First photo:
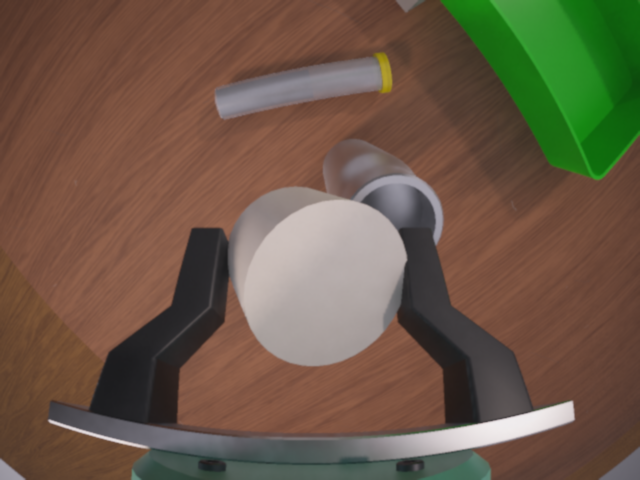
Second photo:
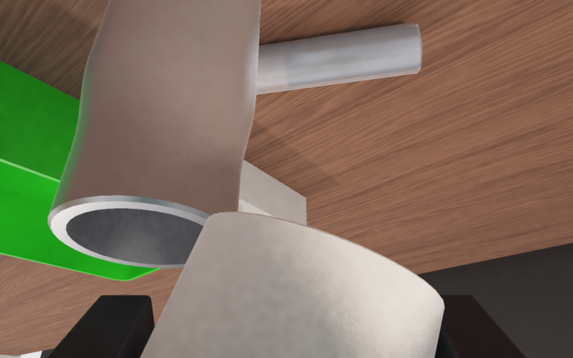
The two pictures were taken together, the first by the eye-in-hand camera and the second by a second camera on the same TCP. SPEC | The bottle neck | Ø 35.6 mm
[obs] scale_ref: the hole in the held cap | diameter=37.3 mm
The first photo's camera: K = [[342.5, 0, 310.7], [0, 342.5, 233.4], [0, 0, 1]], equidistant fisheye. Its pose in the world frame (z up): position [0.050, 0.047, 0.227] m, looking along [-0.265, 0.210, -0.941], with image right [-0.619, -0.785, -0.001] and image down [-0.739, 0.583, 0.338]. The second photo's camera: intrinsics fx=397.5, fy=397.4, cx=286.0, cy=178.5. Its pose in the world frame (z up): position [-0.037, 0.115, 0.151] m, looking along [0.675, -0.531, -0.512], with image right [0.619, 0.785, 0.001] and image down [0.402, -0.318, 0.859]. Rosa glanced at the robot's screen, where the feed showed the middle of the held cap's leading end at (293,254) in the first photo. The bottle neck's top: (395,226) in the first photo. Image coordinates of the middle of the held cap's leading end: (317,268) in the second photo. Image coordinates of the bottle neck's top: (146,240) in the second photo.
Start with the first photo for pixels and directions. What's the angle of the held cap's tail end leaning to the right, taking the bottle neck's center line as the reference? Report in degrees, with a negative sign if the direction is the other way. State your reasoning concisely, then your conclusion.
Leading end at (293,254)
30 mm back along its center line: (332,289)
If it were straight, that would be at (287,304)
The difference has a component of 46.6 px to the right
At about 4.23 px/mm, that's 46.6 / 4.23 = 11.0 mm
Its tail end leans asin(11.0 / 30) = 22° that way, so its leading end points to the left
Answer: 22
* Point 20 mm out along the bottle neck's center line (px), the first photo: (411,248)
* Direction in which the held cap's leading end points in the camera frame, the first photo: [-0.35, -0.22, 0.91]
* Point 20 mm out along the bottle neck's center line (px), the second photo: (125,348)
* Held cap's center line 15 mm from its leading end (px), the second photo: (287,355)
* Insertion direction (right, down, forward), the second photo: [0.00, -0.86, 0.51]
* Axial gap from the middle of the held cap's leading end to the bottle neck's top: 7.8 mm
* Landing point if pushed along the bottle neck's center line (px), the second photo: (316,227)
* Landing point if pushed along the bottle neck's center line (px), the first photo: (294,244)
